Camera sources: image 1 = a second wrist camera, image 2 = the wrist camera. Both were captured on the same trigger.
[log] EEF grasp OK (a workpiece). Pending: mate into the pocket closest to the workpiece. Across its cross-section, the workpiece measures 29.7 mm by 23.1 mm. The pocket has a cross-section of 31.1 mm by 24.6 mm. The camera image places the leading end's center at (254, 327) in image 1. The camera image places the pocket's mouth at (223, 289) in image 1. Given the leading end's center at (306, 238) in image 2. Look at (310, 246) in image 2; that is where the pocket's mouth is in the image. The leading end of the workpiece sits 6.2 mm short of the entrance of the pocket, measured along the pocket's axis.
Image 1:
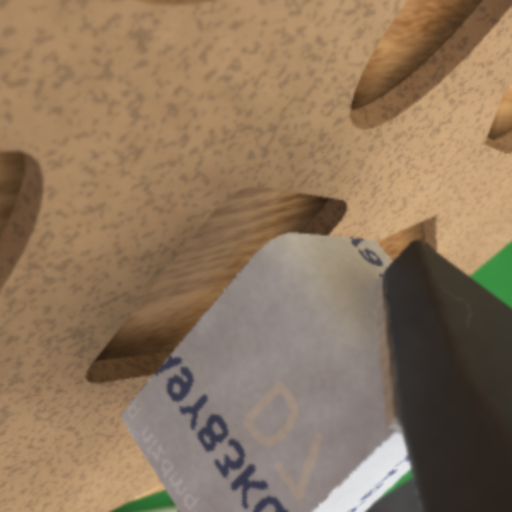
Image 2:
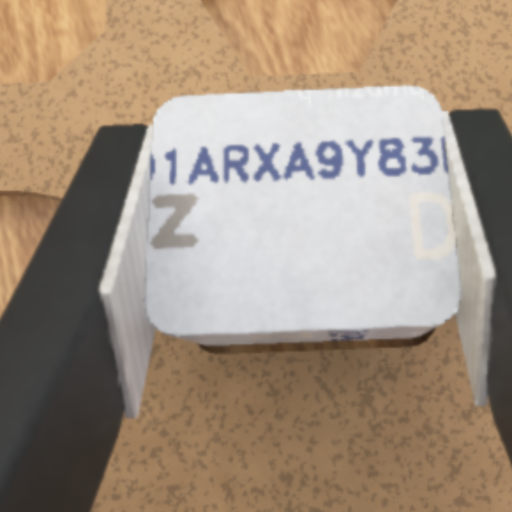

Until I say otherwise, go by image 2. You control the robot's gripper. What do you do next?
It's lined up and straight, so slide it straight in.
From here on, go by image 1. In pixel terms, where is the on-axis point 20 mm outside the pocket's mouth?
(323, 424)
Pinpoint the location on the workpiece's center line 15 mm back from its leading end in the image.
(332, 431)
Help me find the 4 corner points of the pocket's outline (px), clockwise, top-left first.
(235, 182), (357, 202), (214, 365), (72, 387)
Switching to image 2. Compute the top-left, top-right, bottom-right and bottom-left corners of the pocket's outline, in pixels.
(192, 157), (422, 148), (441, 345), (187, 355)
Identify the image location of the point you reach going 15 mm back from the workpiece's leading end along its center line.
(301, 216)
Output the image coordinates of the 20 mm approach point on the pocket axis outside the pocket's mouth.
(305, 218)
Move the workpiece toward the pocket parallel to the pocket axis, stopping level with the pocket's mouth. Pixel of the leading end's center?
(308, 246)
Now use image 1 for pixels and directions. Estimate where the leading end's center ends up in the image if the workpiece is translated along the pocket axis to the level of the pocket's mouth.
(225, 287)
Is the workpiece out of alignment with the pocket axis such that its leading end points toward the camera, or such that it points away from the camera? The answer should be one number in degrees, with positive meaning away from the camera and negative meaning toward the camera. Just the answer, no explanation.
0
